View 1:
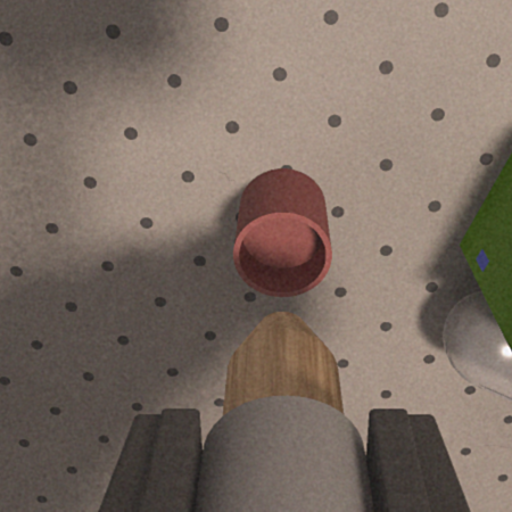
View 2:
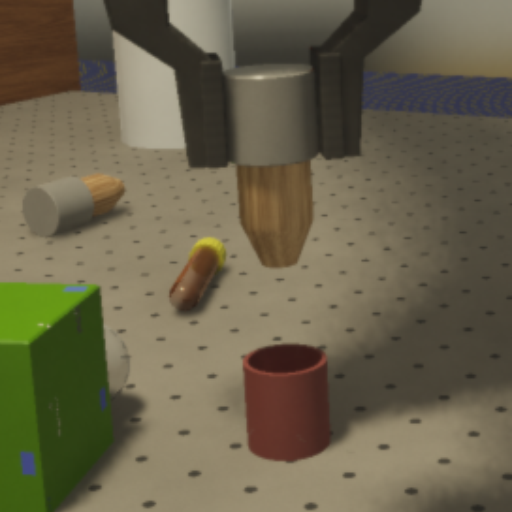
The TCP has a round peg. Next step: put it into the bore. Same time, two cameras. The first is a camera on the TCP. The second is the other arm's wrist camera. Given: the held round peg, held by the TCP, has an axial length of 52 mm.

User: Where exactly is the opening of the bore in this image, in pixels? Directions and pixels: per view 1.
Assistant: (282, 256)
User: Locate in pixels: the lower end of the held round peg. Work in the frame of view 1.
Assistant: (282, 332)
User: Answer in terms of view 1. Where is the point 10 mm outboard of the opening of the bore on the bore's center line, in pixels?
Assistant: (282, 280)
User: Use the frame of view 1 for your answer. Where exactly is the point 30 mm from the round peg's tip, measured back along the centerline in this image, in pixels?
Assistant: (283, 460)
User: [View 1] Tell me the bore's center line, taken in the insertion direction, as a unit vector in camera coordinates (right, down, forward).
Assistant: [0.00, -0.41, 0.91]
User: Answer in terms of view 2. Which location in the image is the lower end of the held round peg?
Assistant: (279, 262)
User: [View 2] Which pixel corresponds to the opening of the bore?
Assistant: (284, 359)
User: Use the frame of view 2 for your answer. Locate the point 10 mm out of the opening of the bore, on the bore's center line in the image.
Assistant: (283, 324)
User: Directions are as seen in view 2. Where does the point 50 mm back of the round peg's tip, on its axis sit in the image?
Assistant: (267, 77)
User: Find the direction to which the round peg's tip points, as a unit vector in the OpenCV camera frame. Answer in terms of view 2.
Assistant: [0.05, 0.98, 0.21]
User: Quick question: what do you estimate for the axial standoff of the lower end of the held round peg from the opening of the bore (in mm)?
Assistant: 27 mm
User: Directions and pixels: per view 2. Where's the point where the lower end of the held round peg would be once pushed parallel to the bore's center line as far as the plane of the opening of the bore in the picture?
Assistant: (284, 358)
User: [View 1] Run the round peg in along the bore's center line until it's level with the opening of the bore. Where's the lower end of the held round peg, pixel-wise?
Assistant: (282, 256)
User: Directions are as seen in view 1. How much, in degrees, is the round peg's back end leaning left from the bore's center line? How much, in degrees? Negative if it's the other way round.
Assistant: -0.6
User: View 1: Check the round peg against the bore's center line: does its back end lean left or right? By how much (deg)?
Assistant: Right, 0.6°
